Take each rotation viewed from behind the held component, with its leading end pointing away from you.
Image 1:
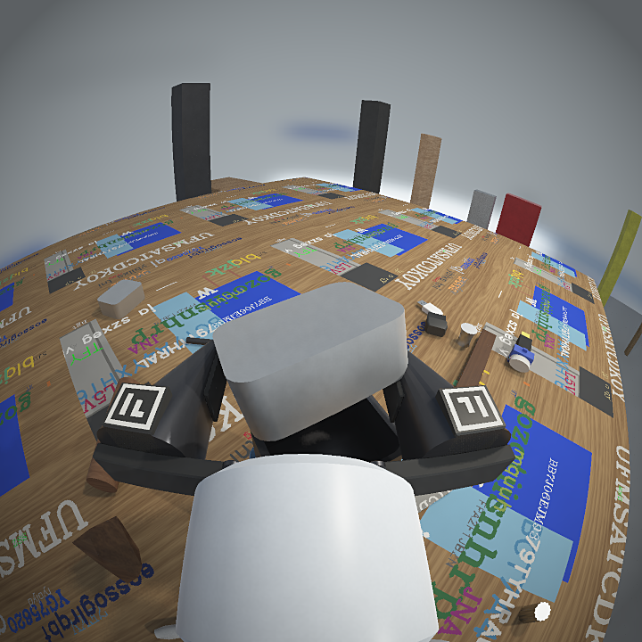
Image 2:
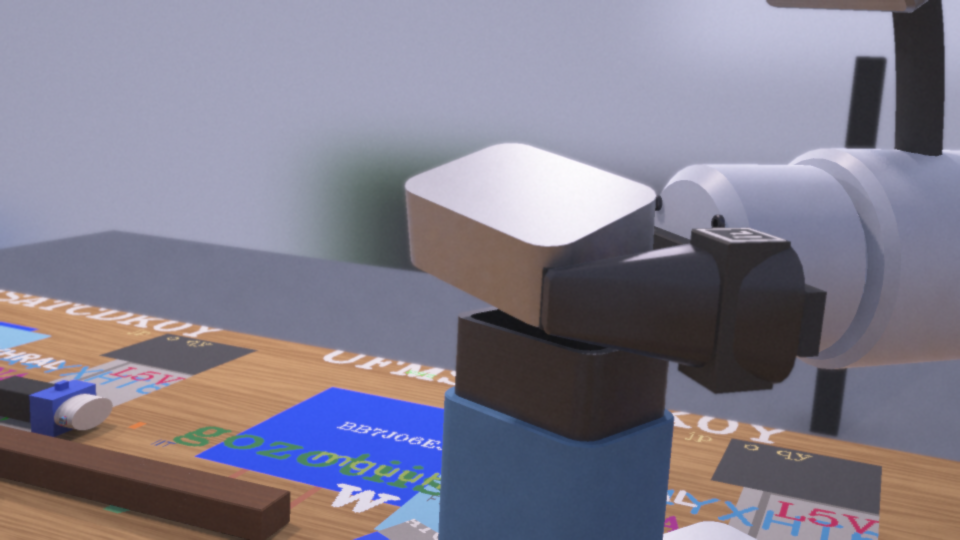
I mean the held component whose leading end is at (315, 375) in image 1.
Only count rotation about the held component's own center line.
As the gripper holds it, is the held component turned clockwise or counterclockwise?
counterclockwise
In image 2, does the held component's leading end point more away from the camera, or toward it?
away
